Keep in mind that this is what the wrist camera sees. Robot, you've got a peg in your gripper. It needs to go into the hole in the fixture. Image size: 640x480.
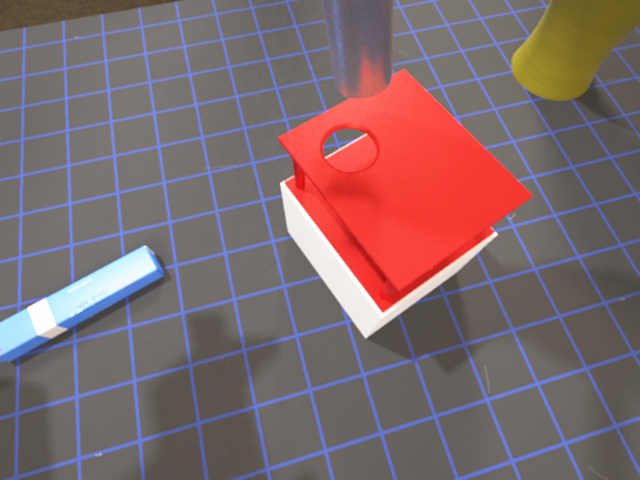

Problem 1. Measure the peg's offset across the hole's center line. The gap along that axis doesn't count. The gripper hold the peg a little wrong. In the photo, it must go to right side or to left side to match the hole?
Left side
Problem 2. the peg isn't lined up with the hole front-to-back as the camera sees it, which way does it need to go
forward, toward the camera
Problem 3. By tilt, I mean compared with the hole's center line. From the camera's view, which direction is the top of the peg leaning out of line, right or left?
Left
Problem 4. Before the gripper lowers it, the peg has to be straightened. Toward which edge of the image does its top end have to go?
Right
